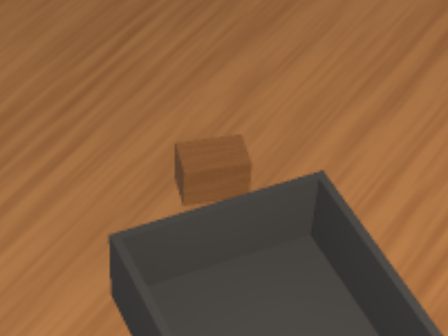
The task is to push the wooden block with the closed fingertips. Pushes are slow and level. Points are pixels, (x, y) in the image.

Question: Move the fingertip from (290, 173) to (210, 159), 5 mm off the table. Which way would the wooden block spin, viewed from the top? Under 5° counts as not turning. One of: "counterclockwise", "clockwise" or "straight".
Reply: counterclockwise
